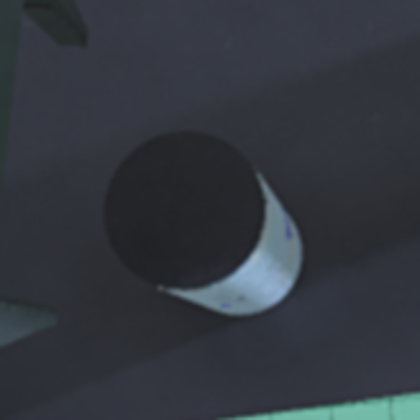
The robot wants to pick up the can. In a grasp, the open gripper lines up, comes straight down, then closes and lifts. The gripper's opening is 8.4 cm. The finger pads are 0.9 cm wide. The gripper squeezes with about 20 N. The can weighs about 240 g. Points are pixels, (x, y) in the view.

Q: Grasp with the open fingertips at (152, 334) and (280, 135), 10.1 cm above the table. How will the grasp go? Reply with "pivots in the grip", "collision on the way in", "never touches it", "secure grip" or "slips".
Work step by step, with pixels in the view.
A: Way in: clear.
The fingers overlap it by 3.3 cm from their tips.
Width at the pads: 5.2 cm
Once gripped, the pads press on it about 5° from head-on.
Weight: about 240 g
Center of mass: (217, 236), 0.7 cm horizontally from the middle of where it's gripped
The pads can hold that.
Answer: secure grip
